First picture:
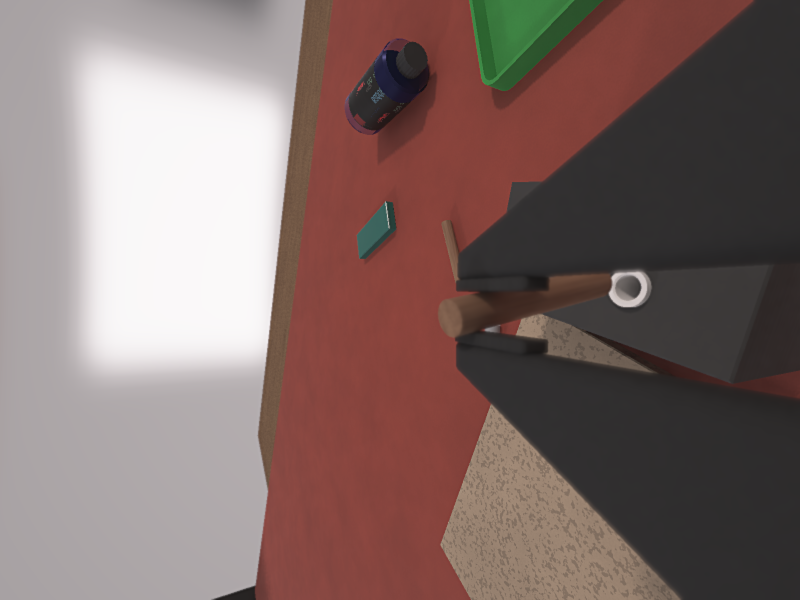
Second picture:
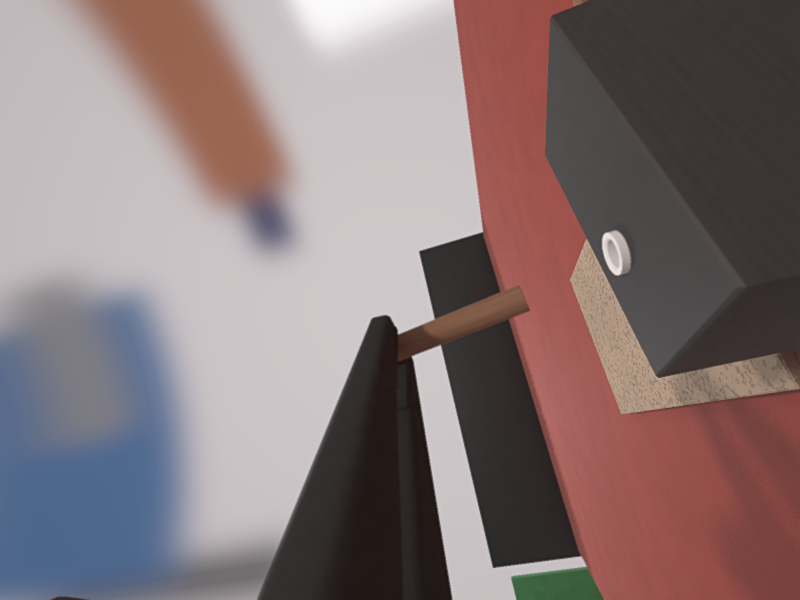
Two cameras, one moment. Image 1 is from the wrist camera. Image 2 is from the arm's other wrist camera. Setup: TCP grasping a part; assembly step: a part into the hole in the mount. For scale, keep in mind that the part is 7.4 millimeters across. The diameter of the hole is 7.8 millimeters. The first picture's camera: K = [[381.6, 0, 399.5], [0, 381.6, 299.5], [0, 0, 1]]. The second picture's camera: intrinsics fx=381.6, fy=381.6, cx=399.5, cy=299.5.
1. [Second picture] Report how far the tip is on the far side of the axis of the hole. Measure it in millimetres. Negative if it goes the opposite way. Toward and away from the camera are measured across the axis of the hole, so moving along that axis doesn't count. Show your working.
The second picture: tip at (524, 297), hole at (611, 254)
The first picture: tip at (597, 282), hole at (626, 287)
Let g be the gap along the axis, d the offset away from the second picture's camera, and s the offset downward in the second picture
s ≈ 5.2 mm
In the second picture it looks 21.9 mm out along the axis: 0.95 g + 0.32 d - 0.01 s = 21.9
In the first picture it looks -1.0 mm across the axis (down is positive): 0.78 d + 0.62 s = -1.0
Solving: g = 24.9 mm, d = -5.4 mm
Answer: -5.4
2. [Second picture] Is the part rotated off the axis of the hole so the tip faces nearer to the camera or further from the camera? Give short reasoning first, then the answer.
If it were straight, the part would be seen about 83° from end-on
It's seen about 91° from end-on
Its rear end leans 91 - 83 = 8° further from the camera, so its tip points nearer to the camera
Answer: Nearer
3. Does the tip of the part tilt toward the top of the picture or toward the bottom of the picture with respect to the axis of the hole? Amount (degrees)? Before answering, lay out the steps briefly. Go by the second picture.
Tip at (524, 297)
30 mm back along its center line: (423, 338)
If it were straight, that would be at (415, 326)
The difference has a component of 14.1 px toward the bottom of the picture
At about 3.56 px/mm, that's 14.1 / 3.56 = 4.0 mm
Its rear end leans asin(4.0 / 30) = 8° that way, so its tip points toward the top of the picture
Answer: 8° up
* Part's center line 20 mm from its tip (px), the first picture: (544, 295)
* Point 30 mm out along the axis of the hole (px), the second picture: (499, 284)
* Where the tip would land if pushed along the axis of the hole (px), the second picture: (625, 271)
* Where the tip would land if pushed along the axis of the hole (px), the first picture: (653, 285)
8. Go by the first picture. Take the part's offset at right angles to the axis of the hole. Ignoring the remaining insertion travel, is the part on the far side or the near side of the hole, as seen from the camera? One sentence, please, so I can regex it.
It is on the near side.
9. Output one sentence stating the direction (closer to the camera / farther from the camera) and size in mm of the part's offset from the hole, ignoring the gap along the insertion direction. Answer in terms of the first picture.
The part is 7.4 mm closer to the camera.
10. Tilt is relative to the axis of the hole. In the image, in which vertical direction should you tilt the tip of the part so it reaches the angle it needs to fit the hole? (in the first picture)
Down
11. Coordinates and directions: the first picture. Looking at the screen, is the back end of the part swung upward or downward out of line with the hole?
downward
